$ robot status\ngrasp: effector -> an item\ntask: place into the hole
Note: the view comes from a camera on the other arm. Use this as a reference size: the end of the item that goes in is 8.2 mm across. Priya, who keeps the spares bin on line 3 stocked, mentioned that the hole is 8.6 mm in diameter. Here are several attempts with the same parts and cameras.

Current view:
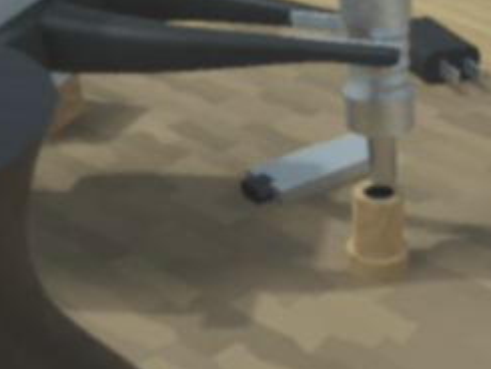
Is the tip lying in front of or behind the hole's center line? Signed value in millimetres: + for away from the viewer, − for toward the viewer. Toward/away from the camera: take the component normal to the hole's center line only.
2

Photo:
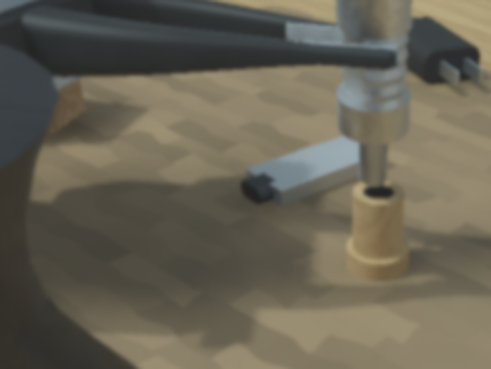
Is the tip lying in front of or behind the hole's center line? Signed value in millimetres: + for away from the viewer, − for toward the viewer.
0

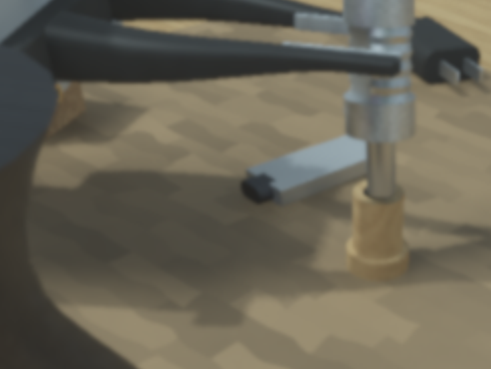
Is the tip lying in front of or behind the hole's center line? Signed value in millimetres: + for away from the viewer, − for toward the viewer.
-5

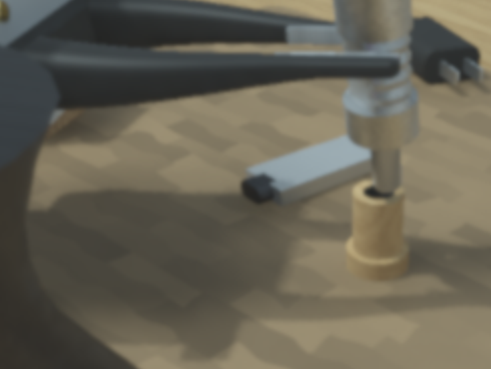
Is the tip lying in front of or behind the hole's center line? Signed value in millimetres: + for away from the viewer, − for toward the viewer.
-5

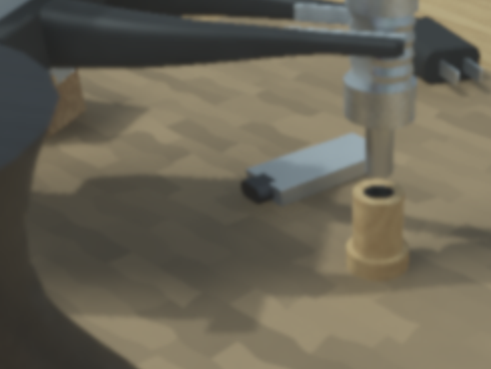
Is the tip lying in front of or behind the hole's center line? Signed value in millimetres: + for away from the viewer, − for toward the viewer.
0

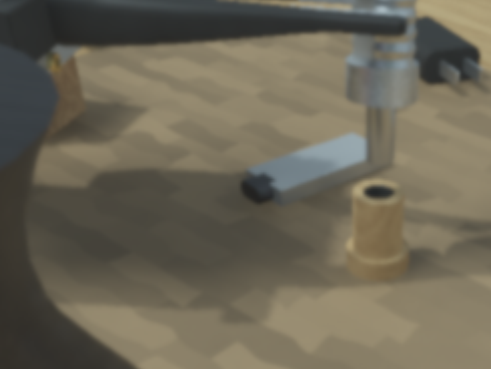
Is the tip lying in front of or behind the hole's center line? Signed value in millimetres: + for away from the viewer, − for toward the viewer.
-1
